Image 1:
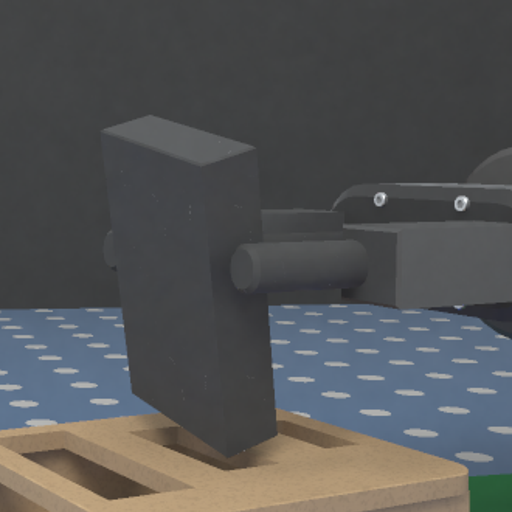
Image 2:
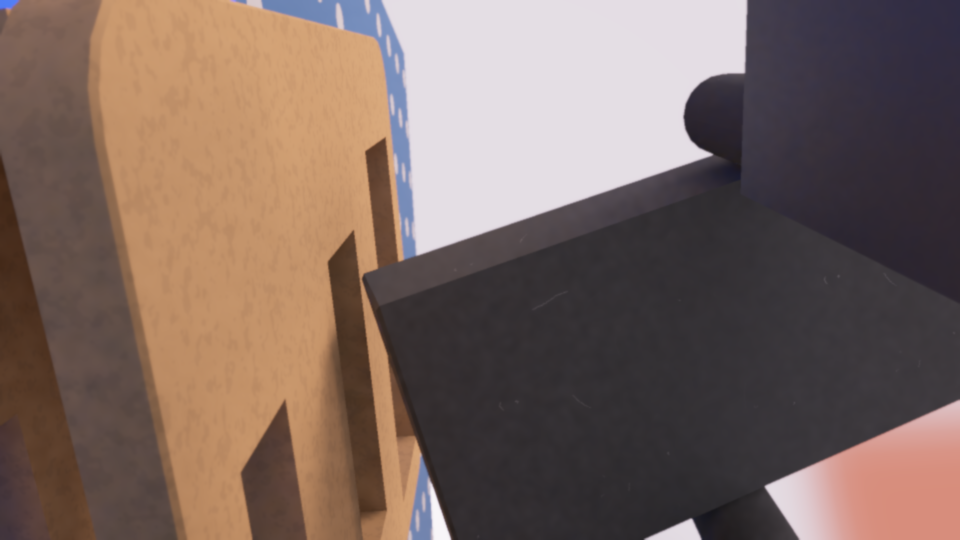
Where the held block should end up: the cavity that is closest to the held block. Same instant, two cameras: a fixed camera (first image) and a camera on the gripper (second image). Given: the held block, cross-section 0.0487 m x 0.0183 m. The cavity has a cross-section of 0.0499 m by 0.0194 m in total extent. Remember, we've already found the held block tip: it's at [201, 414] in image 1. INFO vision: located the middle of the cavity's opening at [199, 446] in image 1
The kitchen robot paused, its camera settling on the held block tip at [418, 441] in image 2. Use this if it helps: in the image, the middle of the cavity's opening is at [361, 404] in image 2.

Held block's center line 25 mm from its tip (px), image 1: [194, 342]
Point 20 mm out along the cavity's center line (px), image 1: [200, 381]
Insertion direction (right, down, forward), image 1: [-0.01, 1.00, 0.05]
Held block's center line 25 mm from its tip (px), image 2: [572, 381]
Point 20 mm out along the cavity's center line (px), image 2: [494, 397]
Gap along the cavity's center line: 8.5 mm
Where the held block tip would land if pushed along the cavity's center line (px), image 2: [360, 444]
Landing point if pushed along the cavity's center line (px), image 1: [200, 442]
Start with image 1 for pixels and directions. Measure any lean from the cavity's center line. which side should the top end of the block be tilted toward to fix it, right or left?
right
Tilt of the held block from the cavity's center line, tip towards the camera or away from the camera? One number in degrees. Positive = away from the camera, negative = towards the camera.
18.9
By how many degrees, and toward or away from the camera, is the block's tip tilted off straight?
18.9 degrees, away from the camera.
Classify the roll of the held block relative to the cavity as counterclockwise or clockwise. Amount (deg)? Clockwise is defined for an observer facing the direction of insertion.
0.0°
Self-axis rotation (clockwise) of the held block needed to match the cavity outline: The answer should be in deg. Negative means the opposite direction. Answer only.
0.0
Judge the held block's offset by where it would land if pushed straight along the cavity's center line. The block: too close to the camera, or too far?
Too far
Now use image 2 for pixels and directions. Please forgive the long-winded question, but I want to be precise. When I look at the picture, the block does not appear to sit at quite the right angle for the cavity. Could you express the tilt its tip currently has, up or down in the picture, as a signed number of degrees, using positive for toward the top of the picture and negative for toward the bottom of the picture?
-17.6°
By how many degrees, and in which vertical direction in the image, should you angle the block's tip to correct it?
17.6° up
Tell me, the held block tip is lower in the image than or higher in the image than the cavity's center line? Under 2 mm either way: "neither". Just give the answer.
Lower
